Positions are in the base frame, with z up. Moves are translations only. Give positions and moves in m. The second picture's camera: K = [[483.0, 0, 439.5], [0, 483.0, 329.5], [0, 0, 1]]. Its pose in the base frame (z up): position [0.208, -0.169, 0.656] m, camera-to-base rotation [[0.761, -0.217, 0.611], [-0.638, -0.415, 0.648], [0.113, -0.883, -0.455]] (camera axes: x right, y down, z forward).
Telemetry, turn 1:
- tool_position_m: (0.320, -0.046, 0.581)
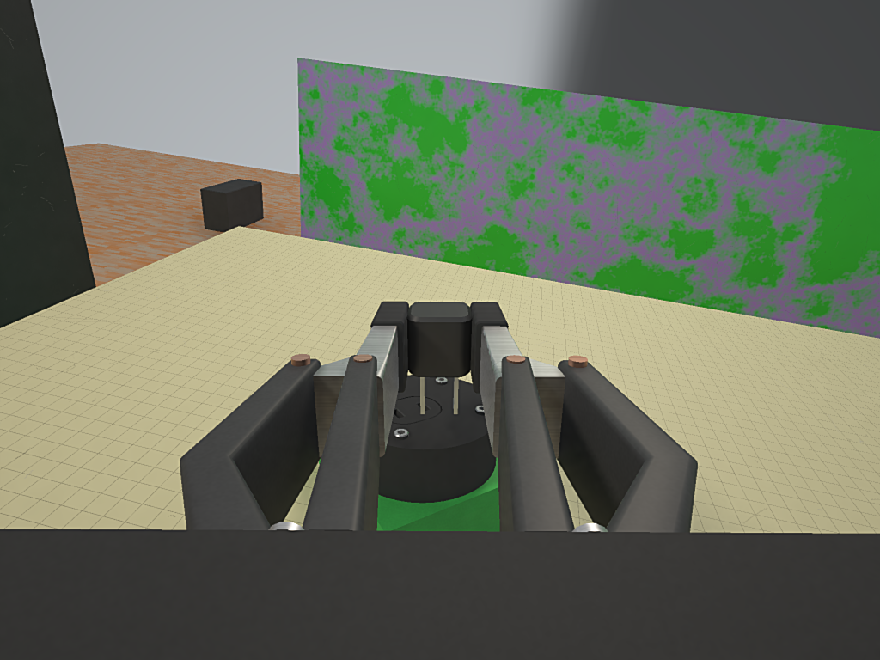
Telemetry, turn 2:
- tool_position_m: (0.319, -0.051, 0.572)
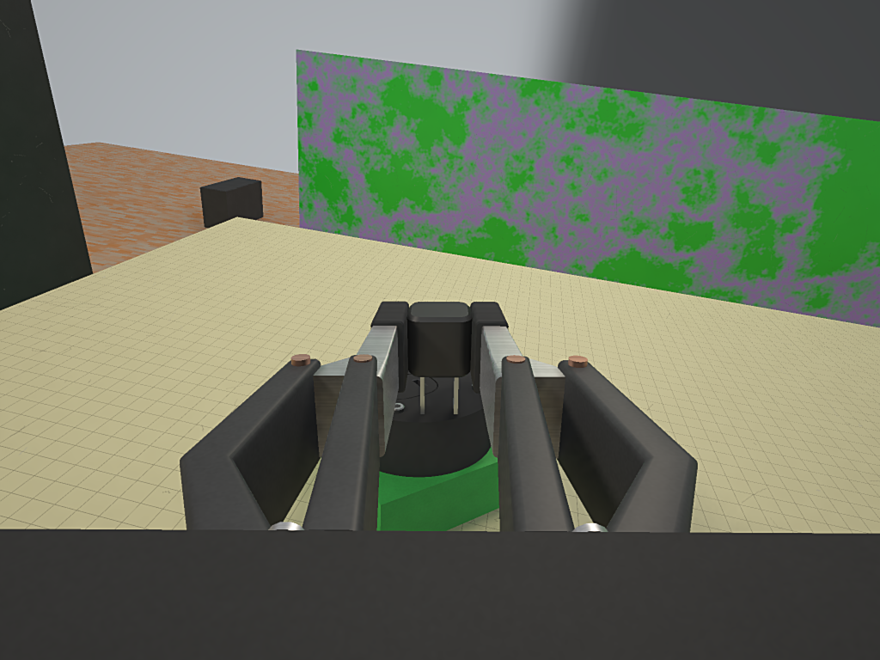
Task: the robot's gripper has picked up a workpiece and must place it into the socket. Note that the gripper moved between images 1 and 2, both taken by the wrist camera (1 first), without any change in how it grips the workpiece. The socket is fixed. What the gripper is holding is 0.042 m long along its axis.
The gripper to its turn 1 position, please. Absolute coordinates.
(0.320, -0.046, 0.581)
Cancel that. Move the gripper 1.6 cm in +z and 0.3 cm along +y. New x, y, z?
(0.319, -0.048, 0.588)
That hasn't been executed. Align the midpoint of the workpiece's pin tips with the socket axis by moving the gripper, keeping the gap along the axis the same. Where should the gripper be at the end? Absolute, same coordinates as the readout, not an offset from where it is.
(0.323, -0.026, 0.568)
